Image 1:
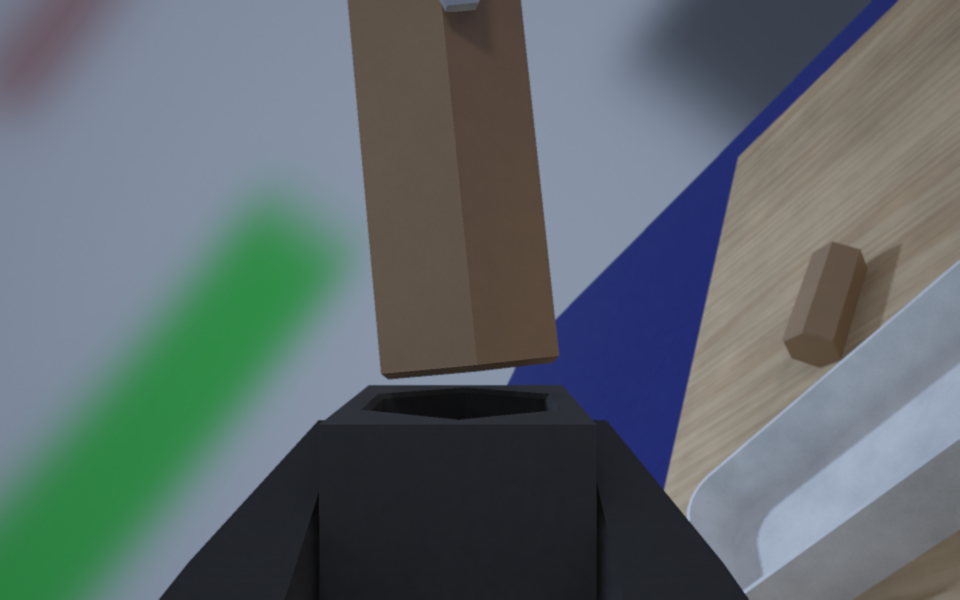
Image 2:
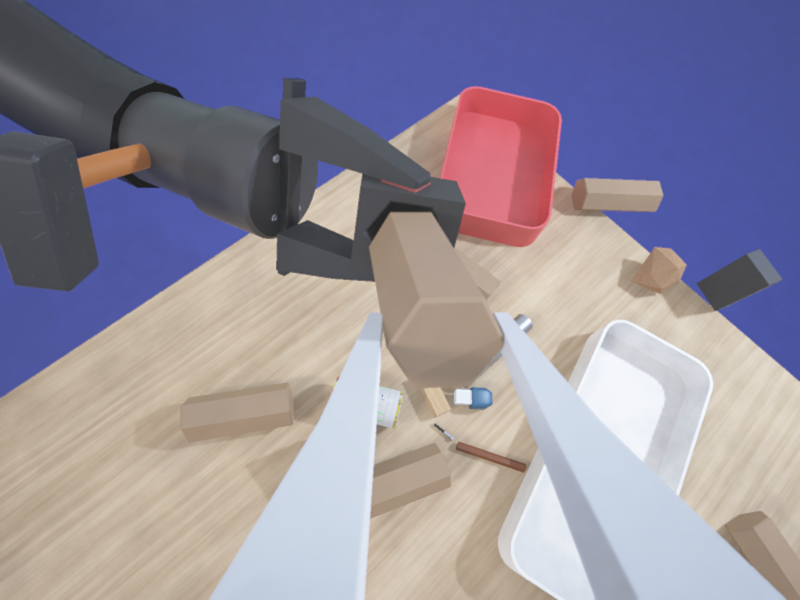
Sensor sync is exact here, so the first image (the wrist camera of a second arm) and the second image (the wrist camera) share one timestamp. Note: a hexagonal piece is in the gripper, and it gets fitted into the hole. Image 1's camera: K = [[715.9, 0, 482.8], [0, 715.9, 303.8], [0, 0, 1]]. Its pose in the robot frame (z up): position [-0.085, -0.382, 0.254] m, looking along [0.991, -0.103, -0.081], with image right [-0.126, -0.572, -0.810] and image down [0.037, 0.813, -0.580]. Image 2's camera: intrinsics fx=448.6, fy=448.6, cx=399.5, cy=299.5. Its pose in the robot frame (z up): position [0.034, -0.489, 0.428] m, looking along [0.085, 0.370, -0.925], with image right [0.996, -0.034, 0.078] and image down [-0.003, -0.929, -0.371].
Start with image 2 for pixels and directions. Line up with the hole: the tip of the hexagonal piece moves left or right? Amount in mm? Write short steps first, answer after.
Tip at [408, 245], hole at [405, 238]
Gap along the axis ≈ 5.8 mm
Pushed straight in, it lands at [408, 240]
Its miss has a component of 2.8 px right
Scale that way ≈ 2.03 px/mm
Offset = 2.8 / 2.03 = 1.4 mm
Final answer: 1.4 mm left
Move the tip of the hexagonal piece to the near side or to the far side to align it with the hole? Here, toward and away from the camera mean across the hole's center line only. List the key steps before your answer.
Image 2: tip at [408, 245], hole at [405, 238]
Image 1: tip at [466, 370], hole at [462, 401]
Let g be the gap along the axis, d the offset away from image 2's camera, and s the offset to the right in image 2
s ≈ 1.4 mm
In image 2 it looks 3.6 mm out along the axis: 0.42 g + 0.91 d - 0.01 s = 3.6
In image 1 it looks 6.0 mm out along the axis: 0.99 g + 0.03 d + 0.14 s = 6.0
Solving: g = 5.8 mm, d = 1.3 mm
Final answer: near side
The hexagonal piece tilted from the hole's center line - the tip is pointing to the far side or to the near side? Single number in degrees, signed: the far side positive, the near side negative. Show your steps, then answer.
If it were straight, the hexagonal piece would be seen about 26° from end-on
It's seen about 22° from end-on
Its rear end leans 26 - 22 = 4° to the near side, so its tip points to the far side
Final answer: 4
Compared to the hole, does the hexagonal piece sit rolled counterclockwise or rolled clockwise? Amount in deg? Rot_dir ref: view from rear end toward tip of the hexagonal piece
7 deg counterclockwise
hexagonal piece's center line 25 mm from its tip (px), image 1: [454, 246]
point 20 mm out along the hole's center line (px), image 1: [462, 299]
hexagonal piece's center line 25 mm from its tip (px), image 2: [416, 265]
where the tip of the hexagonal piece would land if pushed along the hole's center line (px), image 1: [466, 399]
